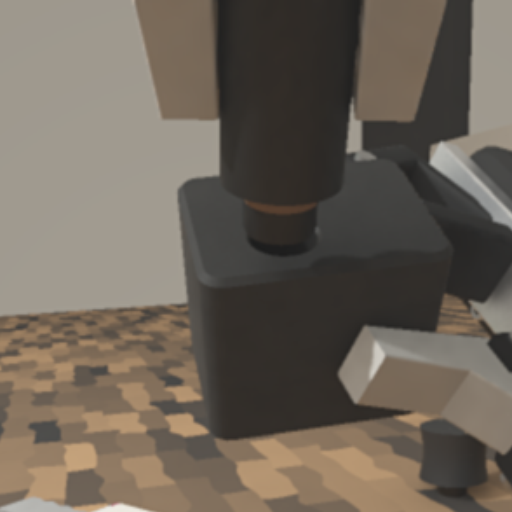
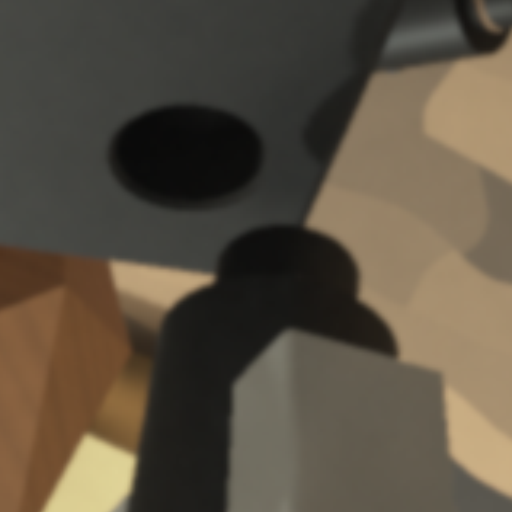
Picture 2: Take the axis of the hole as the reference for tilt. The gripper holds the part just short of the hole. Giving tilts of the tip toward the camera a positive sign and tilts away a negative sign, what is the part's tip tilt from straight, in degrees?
-4°
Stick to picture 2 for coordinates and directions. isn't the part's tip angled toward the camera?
no
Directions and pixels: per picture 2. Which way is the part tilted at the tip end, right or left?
Right
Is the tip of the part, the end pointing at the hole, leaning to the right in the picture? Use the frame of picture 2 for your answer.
Yes
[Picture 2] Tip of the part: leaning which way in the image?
Right
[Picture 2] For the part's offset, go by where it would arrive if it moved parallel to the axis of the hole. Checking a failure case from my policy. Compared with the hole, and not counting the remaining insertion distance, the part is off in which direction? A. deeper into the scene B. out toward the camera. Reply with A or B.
A
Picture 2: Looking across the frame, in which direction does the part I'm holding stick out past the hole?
To the right.
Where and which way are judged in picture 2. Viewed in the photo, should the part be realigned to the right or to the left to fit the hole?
Left
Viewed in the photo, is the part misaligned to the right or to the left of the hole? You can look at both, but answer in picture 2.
Right
